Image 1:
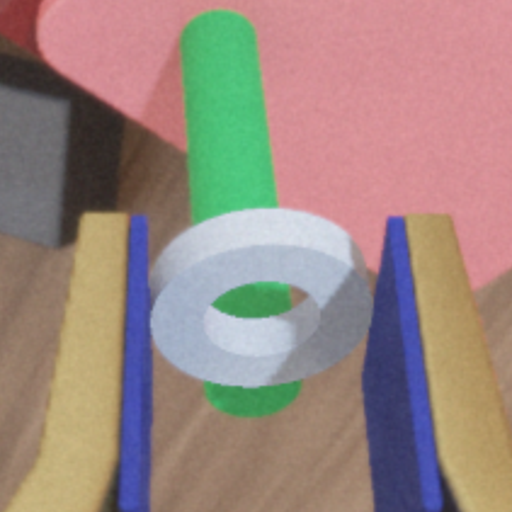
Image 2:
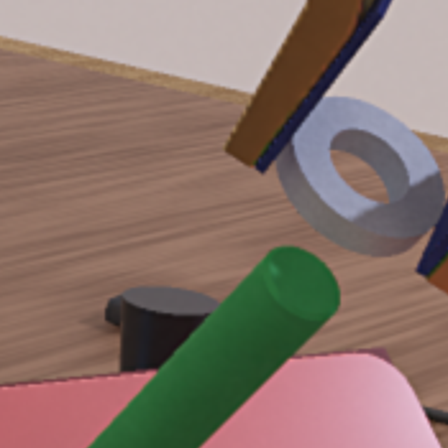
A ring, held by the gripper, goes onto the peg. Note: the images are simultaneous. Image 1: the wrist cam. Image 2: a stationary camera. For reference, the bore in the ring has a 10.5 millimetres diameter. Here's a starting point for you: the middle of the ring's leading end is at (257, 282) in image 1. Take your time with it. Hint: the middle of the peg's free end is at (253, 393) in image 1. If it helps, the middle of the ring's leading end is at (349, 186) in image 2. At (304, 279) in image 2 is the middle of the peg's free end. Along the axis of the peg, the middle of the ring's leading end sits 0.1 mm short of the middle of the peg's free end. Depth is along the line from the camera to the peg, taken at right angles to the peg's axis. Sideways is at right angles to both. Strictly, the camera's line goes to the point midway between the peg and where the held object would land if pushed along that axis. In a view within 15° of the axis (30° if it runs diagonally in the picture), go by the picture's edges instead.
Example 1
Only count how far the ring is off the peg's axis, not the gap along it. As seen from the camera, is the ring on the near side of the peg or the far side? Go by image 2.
far
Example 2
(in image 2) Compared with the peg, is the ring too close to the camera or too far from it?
Too far
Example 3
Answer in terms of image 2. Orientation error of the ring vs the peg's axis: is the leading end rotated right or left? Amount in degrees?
0.0 degrees
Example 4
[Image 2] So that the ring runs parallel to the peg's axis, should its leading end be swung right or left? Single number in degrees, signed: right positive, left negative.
0.0
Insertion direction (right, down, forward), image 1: [-0.05, -0.77, 0.63]
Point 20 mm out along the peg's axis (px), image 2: (400, 180)
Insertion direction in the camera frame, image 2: [-0.36, 0.60, 0.71]
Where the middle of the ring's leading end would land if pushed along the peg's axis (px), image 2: (348, 187)
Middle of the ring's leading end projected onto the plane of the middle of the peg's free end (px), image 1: (257, 281)
